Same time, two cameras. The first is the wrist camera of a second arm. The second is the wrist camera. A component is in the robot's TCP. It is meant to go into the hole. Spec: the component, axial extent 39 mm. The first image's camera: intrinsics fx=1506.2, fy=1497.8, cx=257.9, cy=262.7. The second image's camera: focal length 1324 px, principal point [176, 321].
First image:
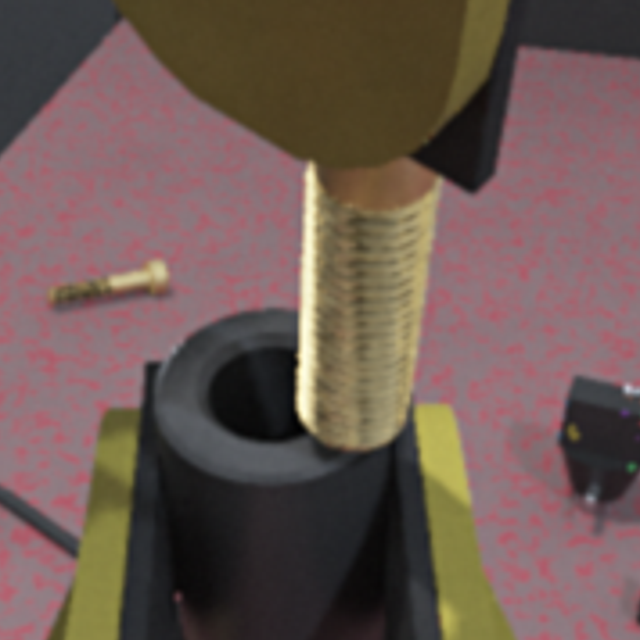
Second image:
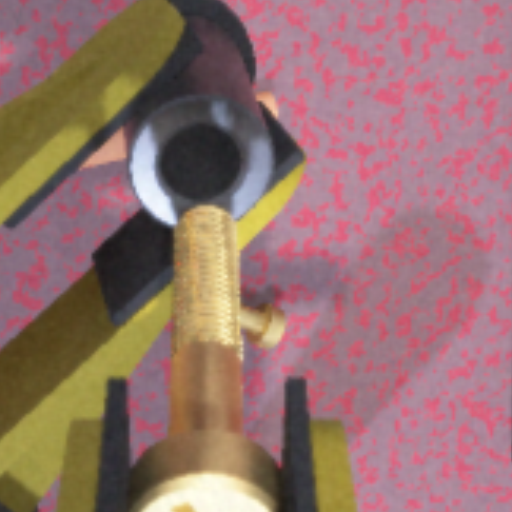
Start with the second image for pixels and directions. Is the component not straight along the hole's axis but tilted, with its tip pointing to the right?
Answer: yes

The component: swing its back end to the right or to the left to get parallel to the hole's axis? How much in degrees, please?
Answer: right, 7°

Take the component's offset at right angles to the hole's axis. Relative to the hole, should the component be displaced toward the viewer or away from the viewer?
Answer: Toward the viewer

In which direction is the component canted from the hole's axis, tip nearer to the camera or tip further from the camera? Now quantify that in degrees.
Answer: nearer, 6°

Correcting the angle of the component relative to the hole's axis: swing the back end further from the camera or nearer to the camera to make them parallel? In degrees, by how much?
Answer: nearer, 6°
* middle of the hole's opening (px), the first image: [272, 386]
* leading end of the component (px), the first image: [353, 407]
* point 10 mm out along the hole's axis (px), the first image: [265, 258]
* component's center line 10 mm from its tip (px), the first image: [363, 297]
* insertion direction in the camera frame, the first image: [0.04, 0.73, 0.68]
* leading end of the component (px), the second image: [206, 230]
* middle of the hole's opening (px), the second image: [201, 166]
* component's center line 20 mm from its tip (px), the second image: [206, 367]
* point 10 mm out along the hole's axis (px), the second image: [211, 212]
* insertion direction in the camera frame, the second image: [-0.07, -0.50, 0.86]
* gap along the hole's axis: 2 mm
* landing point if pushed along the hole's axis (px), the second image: [204, 221]
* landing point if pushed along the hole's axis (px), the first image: [353, 430]

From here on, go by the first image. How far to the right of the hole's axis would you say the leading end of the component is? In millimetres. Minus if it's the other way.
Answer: 5
